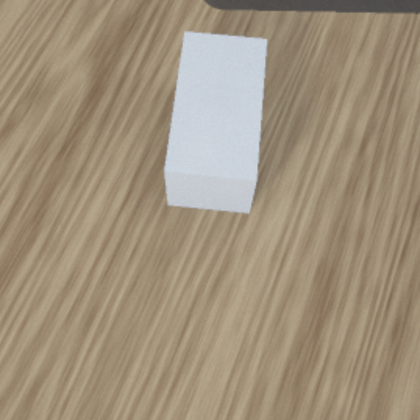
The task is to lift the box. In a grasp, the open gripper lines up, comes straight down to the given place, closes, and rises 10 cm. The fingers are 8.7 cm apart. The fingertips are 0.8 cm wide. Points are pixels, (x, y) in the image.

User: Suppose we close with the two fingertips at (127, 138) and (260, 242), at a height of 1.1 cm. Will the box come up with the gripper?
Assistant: No
